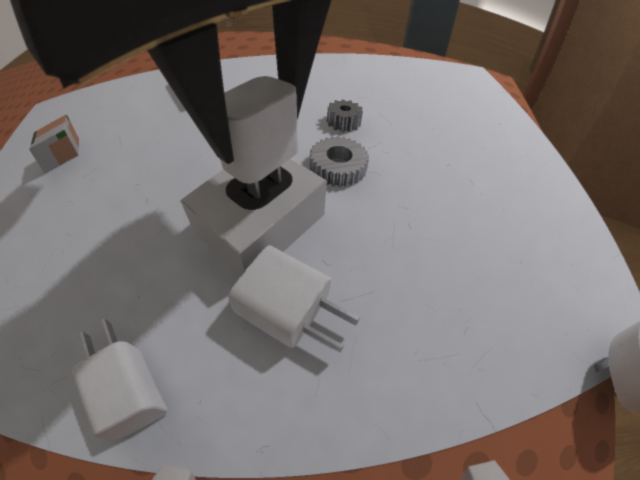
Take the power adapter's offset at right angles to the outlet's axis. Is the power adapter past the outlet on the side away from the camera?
No

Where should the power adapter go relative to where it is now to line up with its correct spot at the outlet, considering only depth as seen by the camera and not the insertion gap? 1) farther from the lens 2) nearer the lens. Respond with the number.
1

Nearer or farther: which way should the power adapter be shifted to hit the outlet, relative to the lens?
Farther

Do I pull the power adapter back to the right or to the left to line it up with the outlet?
left

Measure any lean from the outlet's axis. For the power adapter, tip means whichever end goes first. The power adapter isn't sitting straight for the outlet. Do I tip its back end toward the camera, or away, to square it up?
Toward

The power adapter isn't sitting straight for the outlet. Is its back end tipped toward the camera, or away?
Away
